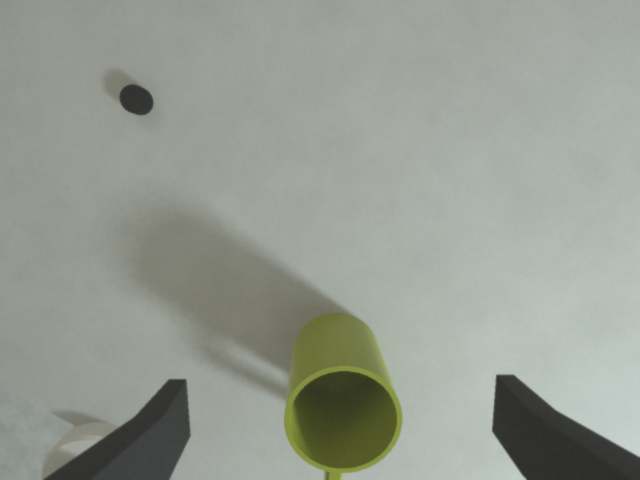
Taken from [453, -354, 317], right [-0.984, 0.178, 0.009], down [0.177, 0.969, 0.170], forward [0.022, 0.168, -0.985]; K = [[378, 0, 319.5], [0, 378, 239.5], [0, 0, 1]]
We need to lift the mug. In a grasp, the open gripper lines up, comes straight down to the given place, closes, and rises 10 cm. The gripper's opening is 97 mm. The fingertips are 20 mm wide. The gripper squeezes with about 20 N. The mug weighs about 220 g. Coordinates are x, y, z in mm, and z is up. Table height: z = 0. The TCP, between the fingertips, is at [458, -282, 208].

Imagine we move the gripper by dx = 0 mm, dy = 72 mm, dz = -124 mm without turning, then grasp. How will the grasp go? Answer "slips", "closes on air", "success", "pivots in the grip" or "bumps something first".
success
